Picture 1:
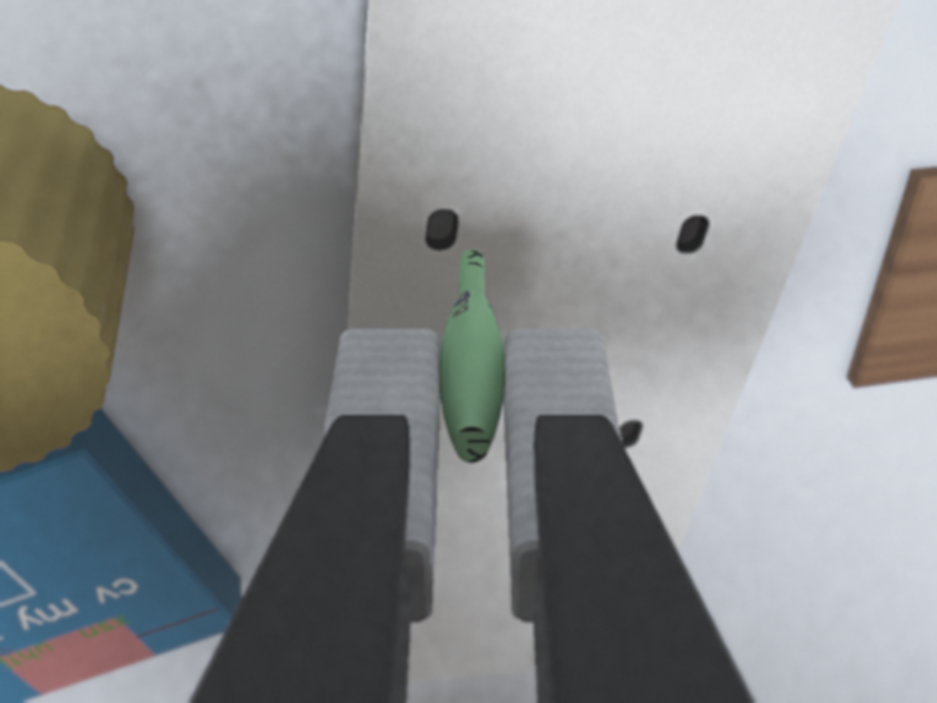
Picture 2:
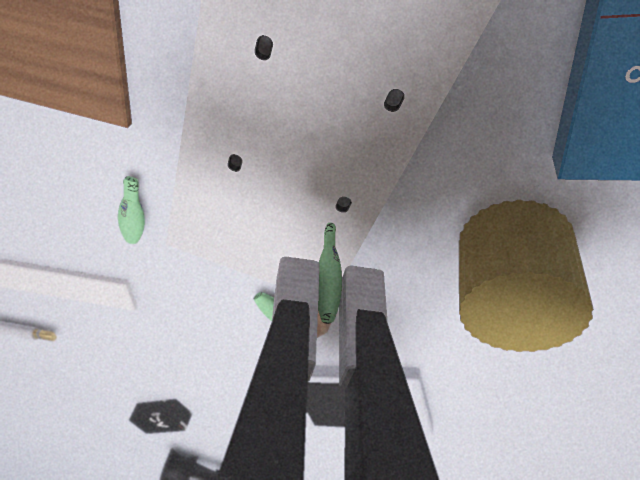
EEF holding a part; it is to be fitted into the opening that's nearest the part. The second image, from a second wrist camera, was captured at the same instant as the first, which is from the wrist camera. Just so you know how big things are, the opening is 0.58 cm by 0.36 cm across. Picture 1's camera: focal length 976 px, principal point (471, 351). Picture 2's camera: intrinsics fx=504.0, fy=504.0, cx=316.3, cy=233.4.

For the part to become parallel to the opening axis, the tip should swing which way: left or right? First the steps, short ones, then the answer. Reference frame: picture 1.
Tip at (471, 263)
30 mm back along its center line: (471, 435)
If it were straight, that would be at (525, 438)
The difference has a component of 50.2 px left
At about 10.38 px/mm, that's 50.2 / 10.38 = 4.8 mm
Its tail end leans asin(4.8 / 30) = 9° that way, so its tip points right
So: left

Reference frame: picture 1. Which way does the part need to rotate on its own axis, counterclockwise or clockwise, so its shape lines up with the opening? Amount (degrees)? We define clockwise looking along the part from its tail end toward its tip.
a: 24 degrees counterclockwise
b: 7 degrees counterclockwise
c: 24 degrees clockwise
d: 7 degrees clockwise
d

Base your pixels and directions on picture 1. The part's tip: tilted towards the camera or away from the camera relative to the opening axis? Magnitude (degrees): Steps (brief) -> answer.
If it were straight, the part would be seen about 36° from end-on
It's seen about 33° from end-on
Its tail end leans 36 - 33 = 3° towards the camera, so its tip points away from the camera
So: away, 3 degrees

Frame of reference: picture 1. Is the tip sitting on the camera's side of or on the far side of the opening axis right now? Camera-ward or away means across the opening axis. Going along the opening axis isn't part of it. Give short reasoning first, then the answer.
Picture 1: tip at (471, 263), opening at (442, 229)
Picture 2: tip at (329, 227), opening at (343, 204)
Let g be the gap along the axis, d the offset away from picture 1's camera, and s the offset to the right in picture 1
s ≈ 2.4 mm
In picture 1 it looks 4.8 mm out along the axis: 0.55 g + 0.83 d - 0.01 s = 4.8
In picture 2 it looks 7.2 mm out along the axis: 0.65 g - 0.75 d + 0.15 s = 7.2
Solving: g = 9.8 mm, d = -0.7 mm
So: camera's side
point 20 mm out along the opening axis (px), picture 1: (468, 325)
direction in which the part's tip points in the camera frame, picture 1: [0.00, -0.62, 0.79]
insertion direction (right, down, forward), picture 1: [-0.17, -0.63, 0.76]
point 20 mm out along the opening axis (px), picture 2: (331, 250)
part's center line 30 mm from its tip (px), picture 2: (328, 313)
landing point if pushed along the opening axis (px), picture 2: (335, 205)
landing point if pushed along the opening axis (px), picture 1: (458, 220)

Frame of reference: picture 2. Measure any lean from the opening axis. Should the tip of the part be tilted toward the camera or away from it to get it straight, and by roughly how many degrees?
Away from the camera, 2°

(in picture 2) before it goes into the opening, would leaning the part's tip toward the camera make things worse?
yes
